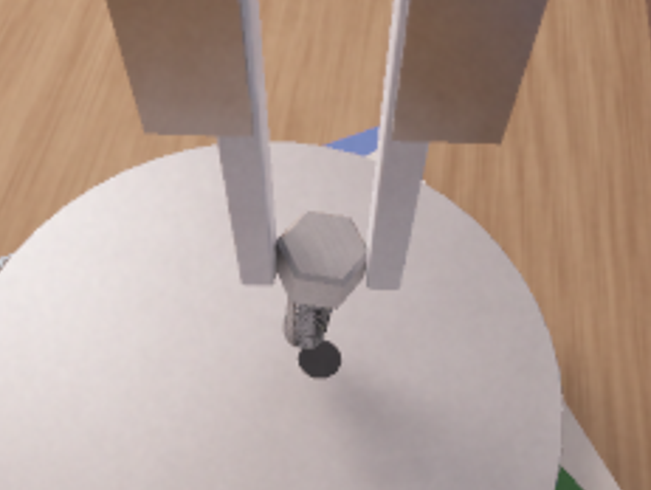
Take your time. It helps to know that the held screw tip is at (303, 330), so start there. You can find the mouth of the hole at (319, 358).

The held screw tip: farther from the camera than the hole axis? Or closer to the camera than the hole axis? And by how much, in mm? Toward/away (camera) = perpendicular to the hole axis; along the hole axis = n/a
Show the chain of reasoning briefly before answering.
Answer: Leading end at (303, 330), hole at (319, 358)
Gap along the axis ≈ 12.3 mm
Pushed straight in, it lands at (304, 350)
Its miss has a component of 8.2 px farther from the camera
Scale that way ≈ 3.16 px/mm
Offset = 8.2 / 3.16 = 2.6 mm
Answer: 2.6 mm farther

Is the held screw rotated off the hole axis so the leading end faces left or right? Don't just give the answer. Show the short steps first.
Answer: Leading end at (303, 330)
30 mm back along its center line: (318, 272)
If it were straight, that would be at (302, 271)
The difference has a component of 15.8 px right
At about 4.25 px/mm, that's 15.8 / 4.25 = 3.7 mm
Its back end leans asin(3.7 / 30) = 7° that way, so its leading end points left
Answer: Left

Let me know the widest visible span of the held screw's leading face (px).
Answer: 42

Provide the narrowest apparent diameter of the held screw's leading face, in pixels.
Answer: 37

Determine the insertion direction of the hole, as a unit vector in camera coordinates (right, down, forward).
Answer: [0.01, 0.44, 0.90]

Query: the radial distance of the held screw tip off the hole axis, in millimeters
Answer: 5.1
